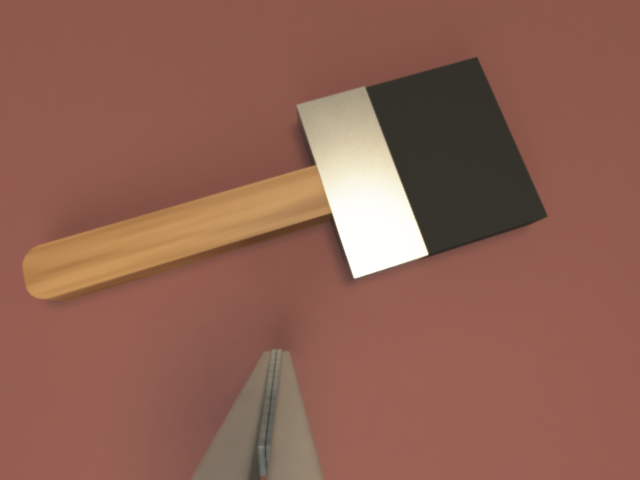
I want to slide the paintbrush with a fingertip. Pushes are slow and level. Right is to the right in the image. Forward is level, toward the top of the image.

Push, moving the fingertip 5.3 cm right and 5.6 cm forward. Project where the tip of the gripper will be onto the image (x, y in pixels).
(426, 200)

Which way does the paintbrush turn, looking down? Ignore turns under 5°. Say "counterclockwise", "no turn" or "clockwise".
counterclockwise
